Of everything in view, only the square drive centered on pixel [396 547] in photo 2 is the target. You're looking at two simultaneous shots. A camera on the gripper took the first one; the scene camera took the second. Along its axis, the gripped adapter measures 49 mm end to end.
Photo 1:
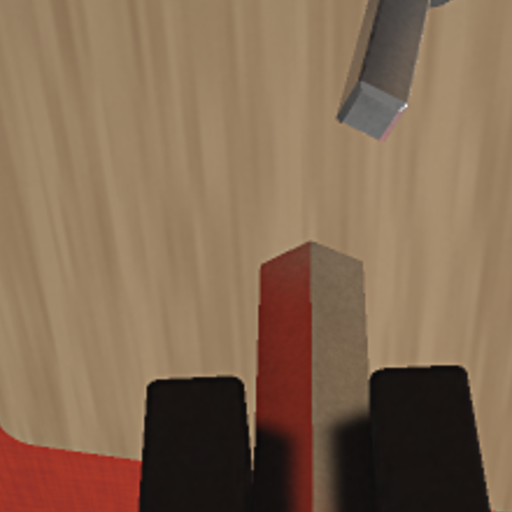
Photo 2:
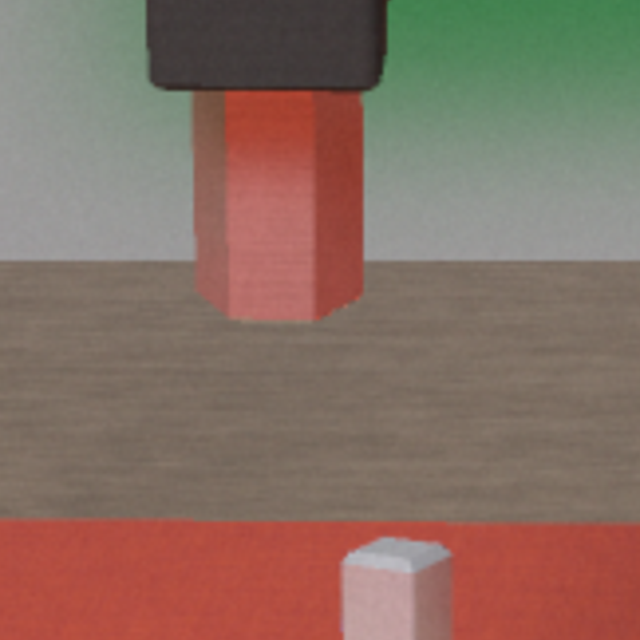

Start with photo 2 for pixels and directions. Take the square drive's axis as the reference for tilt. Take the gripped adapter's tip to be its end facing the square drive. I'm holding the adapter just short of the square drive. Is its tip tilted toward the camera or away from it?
Away from the camera.
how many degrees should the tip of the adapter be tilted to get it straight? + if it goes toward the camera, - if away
+11°
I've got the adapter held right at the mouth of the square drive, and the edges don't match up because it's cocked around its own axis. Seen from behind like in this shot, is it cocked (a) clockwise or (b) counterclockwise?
b
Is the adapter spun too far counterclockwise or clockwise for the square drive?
Counterclockwise
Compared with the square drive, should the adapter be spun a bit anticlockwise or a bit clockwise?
clockwise
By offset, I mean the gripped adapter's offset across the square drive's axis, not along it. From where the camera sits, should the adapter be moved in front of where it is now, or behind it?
in front
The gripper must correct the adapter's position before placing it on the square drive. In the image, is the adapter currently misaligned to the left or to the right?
To the left
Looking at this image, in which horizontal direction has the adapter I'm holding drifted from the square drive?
To the left.
